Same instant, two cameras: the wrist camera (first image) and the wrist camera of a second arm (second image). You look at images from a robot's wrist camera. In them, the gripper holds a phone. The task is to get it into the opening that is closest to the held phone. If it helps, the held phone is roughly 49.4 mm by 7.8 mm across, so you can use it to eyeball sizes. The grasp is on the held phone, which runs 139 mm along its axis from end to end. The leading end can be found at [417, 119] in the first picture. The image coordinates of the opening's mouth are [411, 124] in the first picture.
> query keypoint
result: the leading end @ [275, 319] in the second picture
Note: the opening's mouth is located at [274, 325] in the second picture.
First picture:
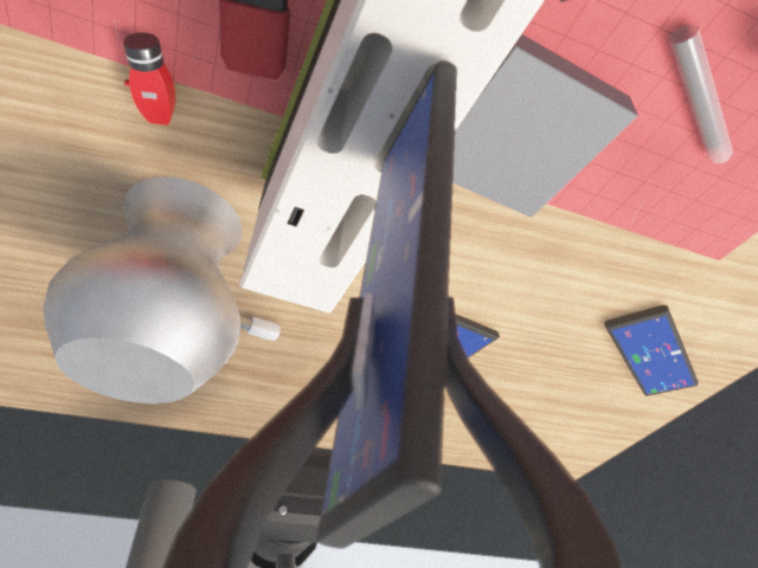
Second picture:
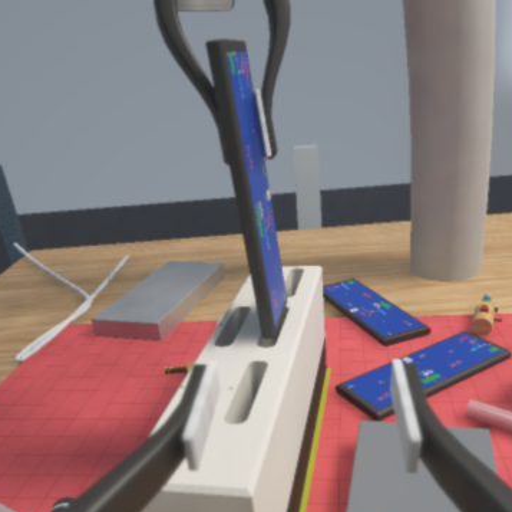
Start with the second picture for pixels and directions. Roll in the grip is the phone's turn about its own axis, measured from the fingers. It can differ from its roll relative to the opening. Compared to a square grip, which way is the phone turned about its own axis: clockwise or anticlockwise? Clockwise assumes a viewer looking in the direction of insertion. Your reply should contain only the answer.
clockwise
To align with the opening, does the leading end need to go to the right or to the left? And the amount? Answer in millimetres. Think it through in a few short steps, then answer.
Leading end at [275, 319], opening at [274, 325]
Gap along the axis ≈ 2.0 mm
Pushed straight in, it lands at [276, 322]
Its miss has a component of 2.1 px to the right
Scale that way ≈ 1.75 px/mm
Offset = 2.1 / 1.75 = 1.2 mm
=> 1.2 mm left
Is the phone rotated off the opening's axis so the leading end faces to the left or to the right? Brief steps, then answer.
Leading end at [275, 319]
50 mm back along its center line: [260, 233]
If it were straight, that would be at [268, 233]
The difference has a component of 7.2 px to the left
At about 1.9 px/mm, that's 7.2 / 1.9 = 3.8 mm
Its rear end leans asin(3.8 / 50) = 4° that way, so its leading end points to the right
=> right
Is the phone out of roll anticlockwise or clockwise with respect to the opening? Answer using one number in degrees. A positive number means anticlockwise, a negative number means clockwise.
1
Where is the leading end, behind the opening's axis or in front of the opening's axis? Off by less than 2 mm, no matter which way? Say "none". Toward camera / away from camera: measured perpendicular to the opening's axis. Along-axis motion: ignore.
behind
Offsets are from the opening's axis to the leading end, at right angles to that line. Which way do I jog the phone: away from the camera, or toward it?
toward
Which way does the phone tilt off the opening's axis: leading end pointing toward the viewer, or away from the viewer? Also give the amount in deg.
1° toward
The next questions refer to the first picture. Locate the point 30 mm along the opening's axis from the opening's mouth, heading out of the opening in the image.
[411, 178]
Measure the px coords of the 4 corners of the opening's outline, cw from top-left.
[433, 58], [460, 71], [393, 178], [370, 168]
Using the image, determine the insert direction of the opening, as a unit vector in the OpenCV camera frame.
[0.04, -0.78, 0.63]
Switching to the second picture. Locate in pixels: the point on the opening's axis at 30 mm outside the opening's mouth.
[269, 275]
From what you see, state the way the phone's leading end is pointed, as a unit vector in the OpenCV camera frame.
[0.15, 0.87, 0.46]
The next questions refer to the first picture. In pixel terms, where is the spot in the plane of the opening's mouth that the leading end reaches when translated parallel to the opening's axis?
[417, 116]
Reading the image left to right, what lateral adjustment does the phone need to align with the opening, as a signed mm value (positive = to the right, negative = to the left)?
-2.1 mm
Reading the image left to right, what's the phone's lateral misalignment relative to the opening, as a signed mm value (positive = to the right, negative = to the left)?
+2.1 mm
